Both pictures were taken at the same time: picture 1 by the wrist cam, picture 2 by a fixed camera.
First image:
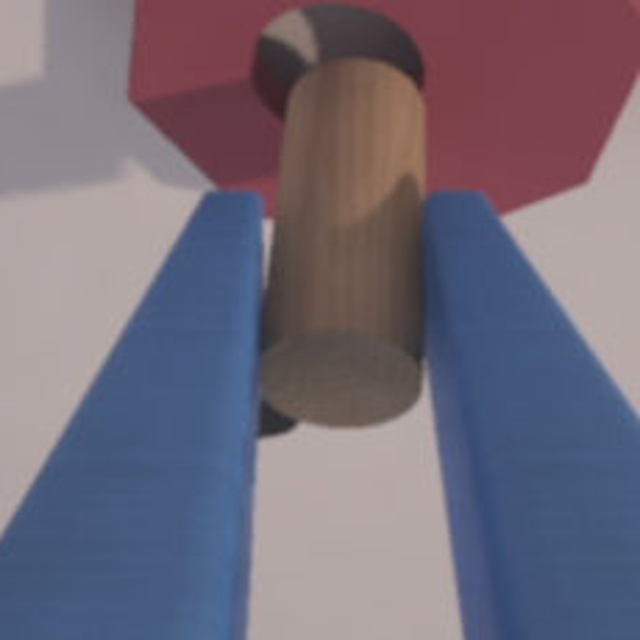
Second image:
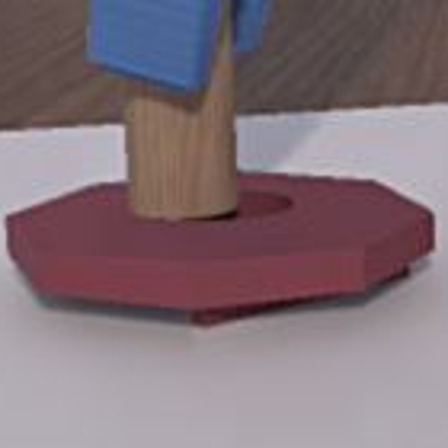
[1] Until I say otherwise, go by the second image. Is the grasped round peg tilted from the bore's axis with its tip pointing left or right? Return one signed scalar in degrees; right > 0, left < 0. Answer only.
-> 0
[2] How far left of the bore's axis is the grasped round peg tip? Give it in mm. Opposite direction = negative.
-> 6.5
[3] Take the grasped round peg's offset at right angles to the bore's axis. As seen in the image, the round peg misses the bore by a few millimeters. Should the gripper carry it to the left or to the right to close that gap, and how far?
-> To the right, 6.5 mm
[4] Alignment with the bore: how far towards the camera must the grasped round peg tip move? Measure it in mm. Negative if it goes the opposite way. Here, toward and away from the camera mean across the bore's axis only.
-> -0.4
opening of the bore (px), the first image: (336, 73)
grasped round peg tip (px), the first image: (355, 110)
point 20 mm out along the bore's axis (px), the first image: (325, 186)
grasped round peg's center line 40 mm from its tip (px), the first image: (339, 364)
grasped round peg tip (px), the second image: (184, 205)
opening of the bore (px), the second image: (224, 205)
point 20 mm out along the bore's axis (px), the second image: (219, 80)
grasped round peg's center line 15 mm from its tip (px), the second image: (179, 112)
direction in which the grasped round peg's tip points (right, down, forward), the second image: [0.03, 0.94, 0.34]
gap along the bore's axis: 0.3 mm
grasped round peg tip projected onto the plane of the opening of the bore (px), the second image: (184, 207)
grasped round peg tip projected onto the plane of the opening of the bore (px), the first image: (355, 109)
